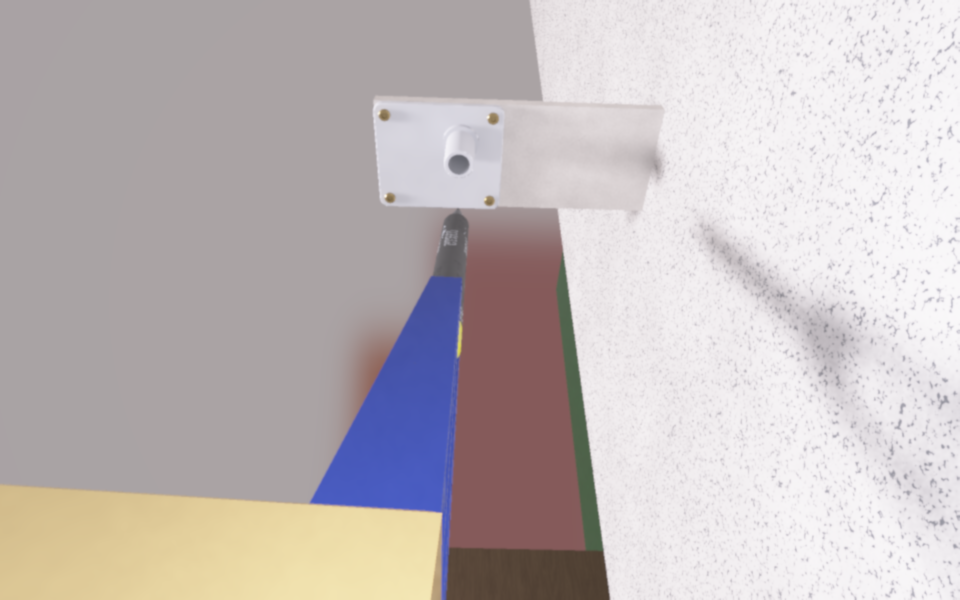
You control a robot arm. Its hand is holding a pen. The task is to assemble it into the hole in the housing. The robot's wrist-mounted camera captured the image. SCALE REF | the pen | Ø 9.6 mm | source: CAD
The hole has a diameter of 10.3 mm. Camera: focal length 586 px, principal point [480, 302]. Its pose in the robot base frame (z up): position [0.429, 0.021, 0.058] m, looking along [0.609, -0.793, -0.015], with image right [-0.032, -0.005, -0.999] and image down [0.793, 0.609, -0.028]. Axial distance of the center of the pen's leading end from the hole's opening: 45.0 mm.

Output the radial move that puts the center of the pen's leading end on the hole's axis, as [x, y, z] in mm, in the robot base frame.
[1.1, 0.0, 1.2]
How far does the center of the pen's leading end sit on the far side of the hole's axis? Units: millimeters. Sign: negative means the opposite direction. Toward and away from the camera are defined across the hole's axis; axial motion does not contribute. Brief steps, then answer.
Leading end at [458, 209], hole at [458, 164]
Gap along the axis ≈ 45.0 mm
Pushed straight in, it lands at [461, 162]
Its miss has a component of 2.3 px toward the camera
Scale that way ≈ 2.0 px/mm
Offset = 2.3 / 2.0 = 1.2 mm
Final answer: -1.2
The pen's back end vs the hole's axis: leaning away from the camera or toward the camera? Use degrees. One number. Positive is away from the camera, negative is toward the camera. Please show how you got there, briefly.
If it were straight, the pen would be seen about 29° from end-on
It's seen about 16° from end-on
Its back end leans 29 - 16 = 13° toward the camera, so its leading end points away from the camera
Final answer: -13
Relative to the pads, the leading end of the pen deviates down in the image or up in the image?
Down
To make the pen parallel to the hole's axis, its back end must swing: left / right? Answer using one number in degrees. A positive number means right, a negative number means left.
1
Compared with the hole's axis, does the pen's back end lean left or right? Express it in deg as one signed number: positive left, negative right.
1
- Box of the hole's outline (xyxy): [448, 154, 469, 174]
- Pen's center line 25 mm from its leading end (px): [455, 227]
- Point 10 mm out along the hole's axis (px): [458, 173]
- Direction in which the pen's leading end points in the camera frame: [0.00, -0.42, 0.91]
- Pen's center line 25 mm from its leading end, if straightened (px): [455, 241]
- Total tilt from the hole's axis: 13 degrees
